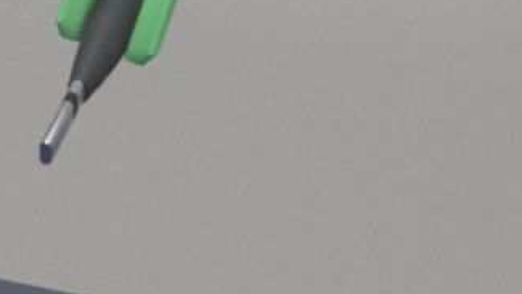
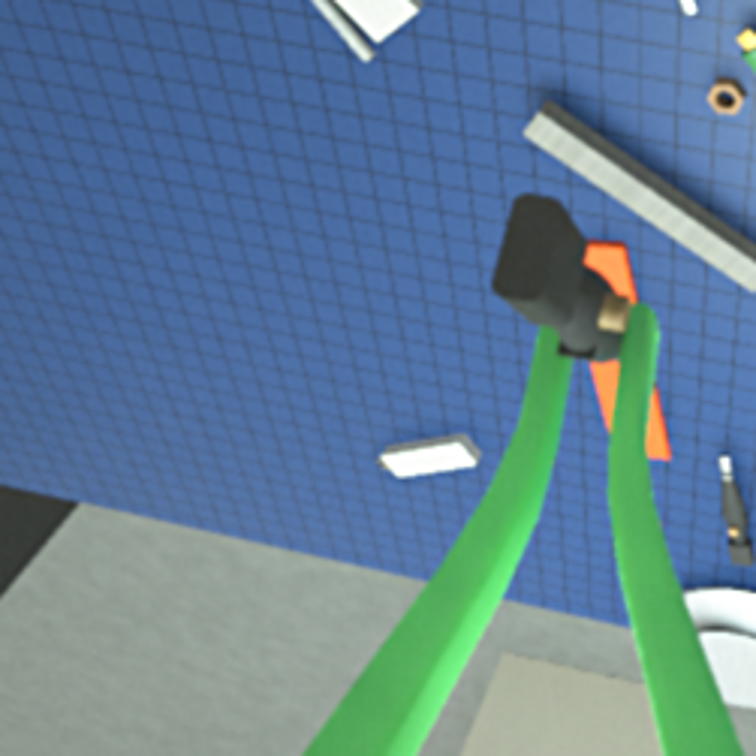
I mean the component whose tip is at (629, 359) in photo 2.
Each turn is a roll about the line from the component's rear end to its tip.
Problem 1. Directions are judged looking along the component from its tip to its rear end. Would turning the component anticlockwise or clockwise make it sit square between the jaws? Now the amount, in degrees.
clockwise, 10°
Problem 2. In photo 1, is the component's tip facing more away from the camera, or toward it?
toward
